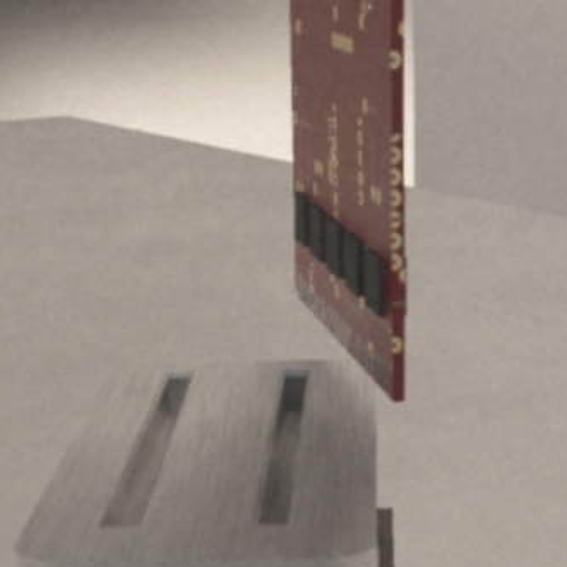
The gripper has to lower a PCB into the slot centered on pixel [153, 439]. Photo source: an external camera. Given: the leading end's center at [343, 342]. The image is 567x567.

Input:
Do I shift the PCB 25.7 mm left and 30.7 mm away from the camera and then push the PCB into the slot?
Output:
Not yet. That move goes the wrong way. Turn the PCB 11° clockwise, as seen from its back end. Shift the PCB 25.7 mm left and 30.7 mm towards the camera. Then slide it straight in.
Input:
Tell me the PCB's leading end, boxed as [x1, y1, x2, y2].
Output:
[296, 296, 402, 400]
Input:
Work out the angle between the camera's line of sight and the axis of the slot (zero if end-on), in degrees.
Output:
76°
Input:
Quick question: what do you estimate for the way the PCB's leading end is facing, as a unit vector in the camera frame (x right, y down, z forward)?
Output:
[0.04, 0.95, 0.32]
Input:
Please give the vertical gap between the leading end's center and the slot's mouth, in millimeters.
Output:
5.4 mm
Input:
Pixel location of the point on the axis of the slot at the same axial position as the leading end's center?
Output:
[152, 397]
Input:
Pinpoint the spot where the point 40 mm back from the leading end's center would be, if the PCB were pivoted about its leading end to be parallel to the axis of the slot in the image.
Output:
[340, 47]
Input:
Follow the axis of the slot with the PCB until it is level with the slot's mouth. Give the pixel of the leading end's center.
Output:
[344, 380]
